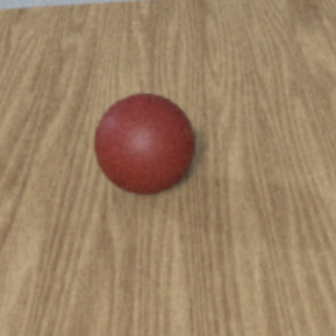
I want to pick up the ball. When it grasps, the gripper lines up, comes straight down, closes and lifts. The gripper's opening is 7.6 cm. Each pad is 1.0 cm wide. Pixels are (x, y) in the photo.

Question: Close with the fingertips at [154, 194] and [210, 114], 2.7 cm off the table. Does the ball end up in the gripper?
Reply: No.
